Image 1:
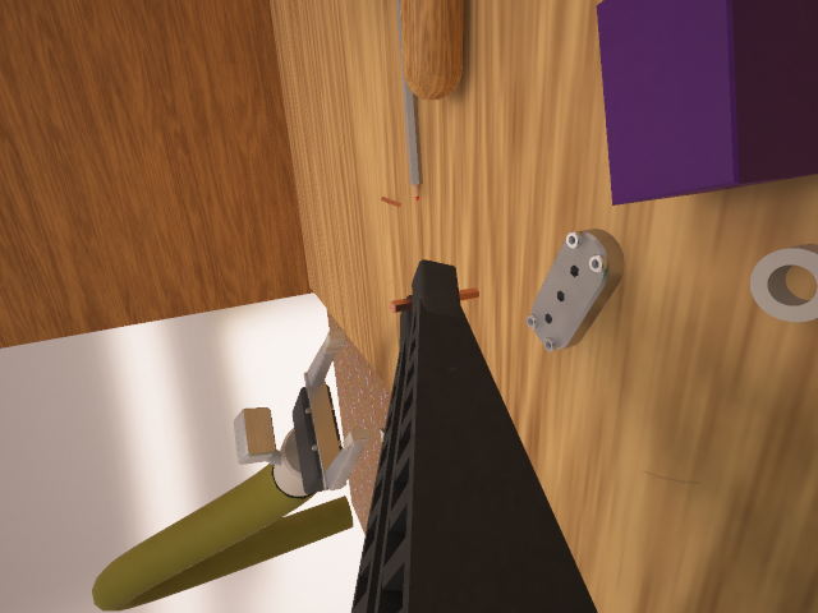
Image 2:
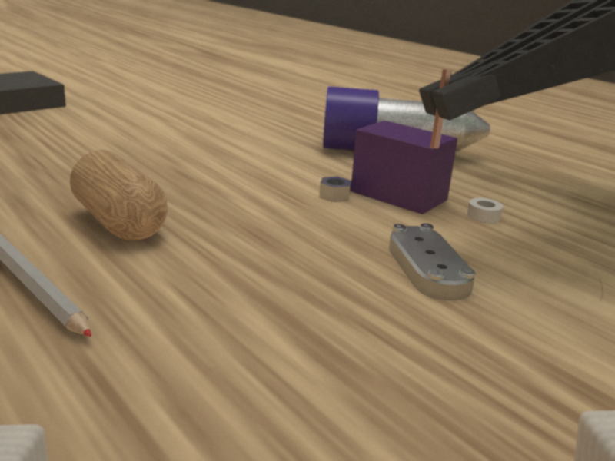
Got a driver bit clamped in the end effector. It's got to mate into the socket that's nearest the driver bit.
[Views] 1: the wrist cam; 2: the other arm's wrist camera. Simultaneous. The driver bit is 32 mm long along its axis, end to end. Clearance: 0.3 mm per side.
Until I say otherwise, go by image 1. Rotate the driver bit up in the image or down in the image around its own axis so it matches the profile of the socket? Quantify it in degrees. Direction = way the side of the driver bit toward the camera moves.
Unclear from this view: somewhere between 20° up and 19° down. A closer look or another angle would help.
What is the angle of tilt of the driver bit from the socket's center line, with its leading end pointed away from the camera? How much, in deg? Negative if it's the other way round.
9
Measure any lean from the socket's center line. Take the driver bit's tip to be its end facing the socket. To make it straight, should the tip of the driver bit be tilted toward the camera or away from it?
The tip should be tilted 9° toward the camera.
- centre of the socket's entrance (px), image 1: [574, 271]
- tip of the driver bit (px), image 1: [476, 293]
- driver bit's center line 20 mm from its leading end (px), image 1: [426, 301]
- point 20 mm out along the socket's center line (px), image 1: [530, 280]
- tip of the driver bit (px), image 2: [434, 147]
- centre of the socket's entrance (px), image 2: [419, 239]
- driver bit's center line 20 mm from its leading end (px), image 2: [442, 99]
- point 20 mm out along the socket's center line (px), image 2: [425, 197]
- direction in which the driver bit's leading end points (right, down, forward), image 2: [-0.11, 0.96, 0.26]
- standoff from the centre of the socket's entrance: 42.4 mm
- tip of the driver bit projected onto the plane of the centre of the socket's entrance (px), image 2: [420, 239]
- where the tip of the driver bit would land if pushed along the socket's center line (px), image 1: [574, 272]
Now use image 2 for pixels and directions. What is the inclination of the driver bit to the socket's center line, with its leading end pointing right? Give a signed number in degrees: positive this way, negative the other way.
-1
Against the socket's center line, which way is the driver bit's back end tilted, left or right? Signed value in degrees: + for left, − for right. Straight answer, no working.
-1
